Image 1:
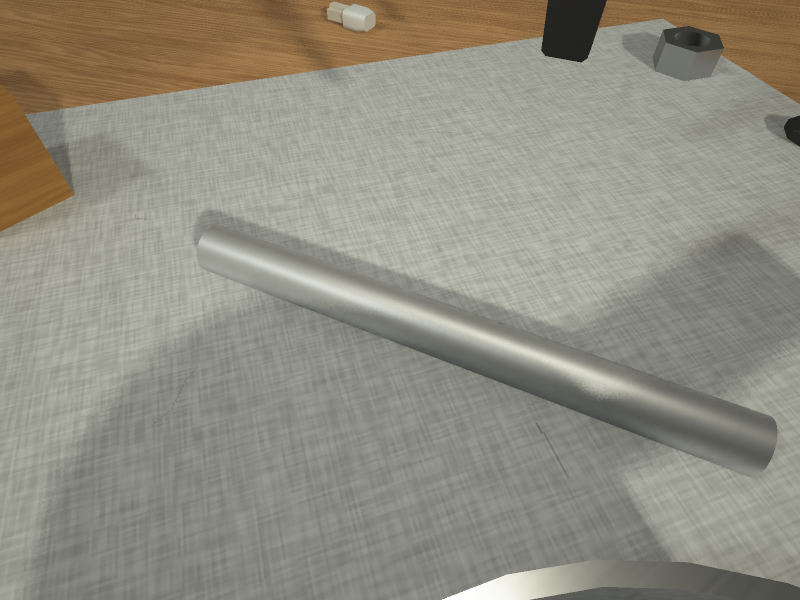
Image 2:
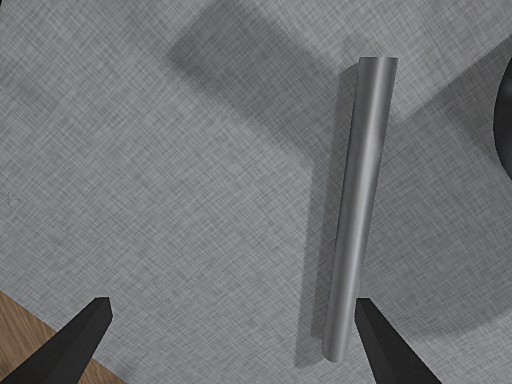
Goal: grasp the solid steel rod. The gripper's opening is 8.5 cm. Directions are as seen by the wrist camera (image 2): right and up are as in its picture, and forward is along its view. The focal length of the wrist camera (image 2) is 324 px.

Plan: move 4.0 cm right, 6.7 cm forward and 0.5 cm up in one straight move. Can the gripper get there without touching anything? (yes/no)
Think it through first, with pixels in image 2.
Path of the gripper's tip: (232, 307) to (312, 254)
Height above the table: 9.5 cm to 3.0 cm
Nothing is in the way.
Answer: yes
